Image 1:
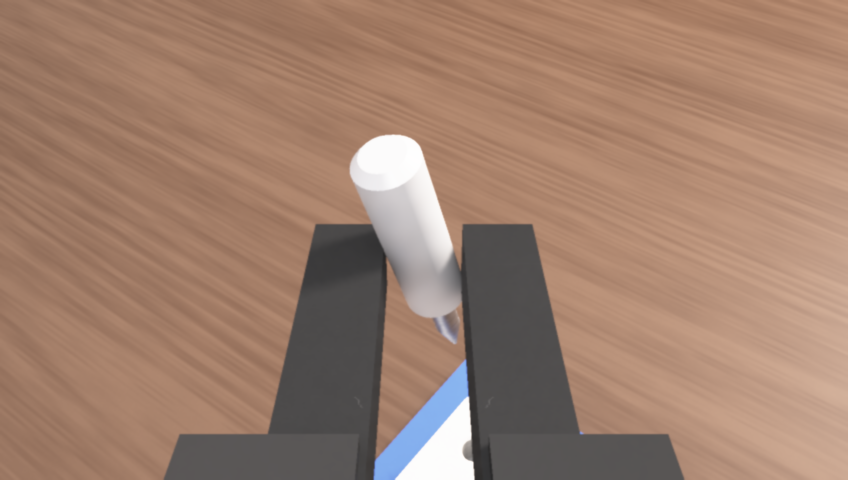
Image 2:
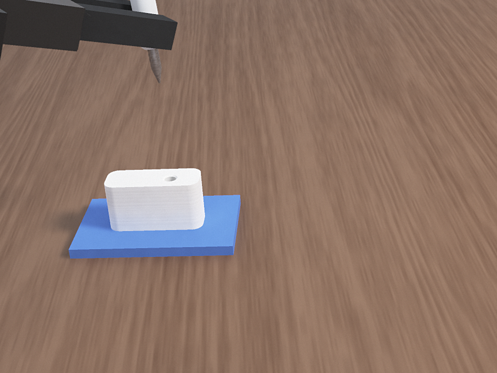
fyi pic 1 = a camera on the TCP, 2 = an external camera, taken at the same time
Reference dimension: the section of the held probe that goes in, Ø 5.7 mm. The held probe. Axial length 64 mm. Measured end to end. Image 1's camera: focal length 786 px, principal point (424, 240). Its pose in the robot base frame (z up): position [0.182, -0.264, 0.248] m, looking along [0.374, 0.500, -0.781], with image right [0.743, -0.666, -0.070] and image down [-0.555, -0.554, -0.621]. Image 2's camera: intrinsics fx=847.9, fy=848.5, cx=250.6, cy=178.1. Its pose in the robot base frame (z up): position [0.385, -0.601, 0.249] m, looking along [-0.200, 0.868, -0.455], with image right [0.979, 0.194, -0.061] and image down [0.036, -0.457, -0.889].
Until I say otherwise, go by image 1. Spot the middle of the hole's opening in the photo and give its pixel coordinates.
(473, 449)
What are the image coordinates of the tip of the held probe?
(455, 342)
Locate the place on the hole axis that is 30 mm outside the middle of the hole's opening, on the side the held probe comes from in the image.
(470, 401)
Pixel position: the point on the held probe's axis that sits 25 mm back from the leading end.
(431, 282)
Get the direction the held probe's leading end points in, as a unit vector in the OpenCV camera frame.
[0.22, 0.60, 0.77]
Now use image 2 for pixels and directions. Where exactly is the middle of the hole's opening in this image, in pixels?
(170, 178)
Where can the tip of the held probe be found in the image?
(159, 83)
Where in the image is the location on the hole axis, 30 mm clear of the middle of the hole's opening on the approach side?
(164, 129)
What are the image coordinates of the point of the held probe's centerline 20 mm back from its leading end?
(152, 46)
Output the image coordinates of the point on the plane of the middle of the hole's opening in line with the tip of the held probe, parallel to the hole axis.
(170, 175)
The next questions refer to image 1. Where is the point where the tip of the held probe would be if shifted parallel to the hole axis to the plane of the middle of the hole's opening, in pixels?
(462, 443)
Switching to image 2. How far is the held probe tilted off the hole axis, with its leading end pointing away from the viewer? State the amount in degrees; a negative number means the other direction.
-8
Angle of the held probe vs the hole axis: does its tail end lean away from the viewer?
yes
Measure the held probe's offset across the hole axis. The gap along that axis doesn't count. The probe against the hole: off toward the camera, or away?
away
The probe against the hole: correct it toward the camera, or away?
toward the camera
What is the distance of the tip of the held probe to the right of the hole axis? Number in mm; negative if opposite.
0.3
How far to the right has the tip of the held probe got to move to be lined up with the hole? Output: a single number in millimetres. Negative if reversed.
-0.3
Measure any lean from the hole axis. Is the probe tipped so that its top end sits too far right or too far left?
left
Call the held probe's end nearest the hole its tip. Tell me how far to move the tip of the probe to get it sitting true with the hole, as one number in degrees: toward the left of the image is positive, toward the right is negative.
5°
